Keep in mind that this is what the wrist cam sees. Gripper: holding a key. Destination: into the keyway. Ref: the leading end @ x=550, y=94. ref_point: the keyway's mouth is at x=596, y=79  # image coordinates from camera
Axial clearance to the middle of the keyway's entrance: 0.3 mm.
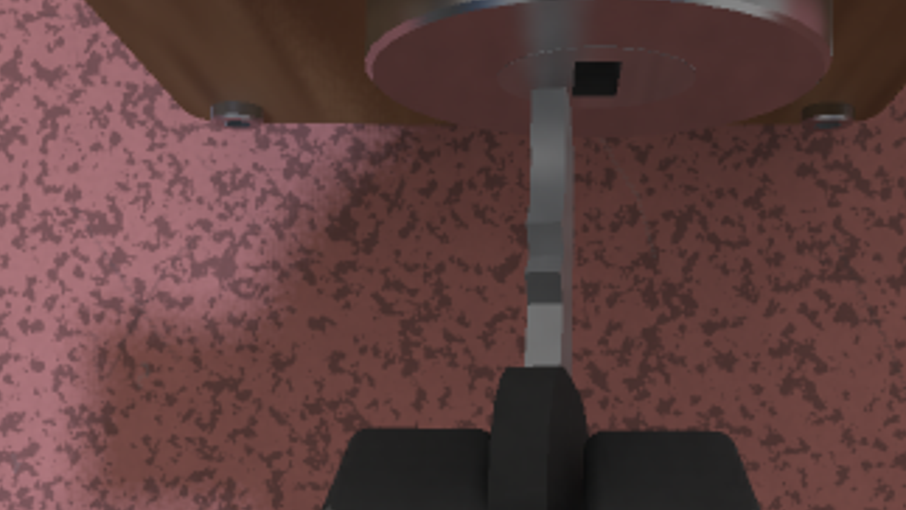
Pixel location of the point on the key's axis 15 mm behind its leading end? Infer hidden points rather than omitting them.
x=548, y=318
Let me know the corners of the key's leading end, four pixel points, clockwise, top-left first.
x=531, y=89, x=565, y=87, x=569, y=100, x=536, y=102
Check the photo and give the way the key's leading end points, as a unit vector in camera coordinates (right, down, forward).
[0.01, -0.99, 0.16]
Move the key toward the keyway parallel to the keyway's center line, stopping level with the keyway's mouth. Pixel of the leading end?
x=550, y=90
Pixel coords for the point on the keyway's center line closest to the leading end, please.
x=596, y=83
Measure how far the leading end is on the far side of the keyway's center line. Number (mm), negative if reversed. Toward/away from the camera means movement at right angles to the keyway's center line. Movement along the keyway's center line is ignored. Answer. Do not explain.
2.3
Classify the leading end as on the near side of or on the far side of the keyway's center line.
Far side
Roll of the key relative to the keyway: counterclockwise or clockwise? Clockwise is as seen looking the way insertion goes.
Counterclockwise
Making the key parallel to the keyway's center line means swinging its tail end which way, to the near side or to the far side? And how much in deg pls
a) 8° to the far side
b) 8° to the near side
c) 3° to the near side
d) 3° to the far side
a
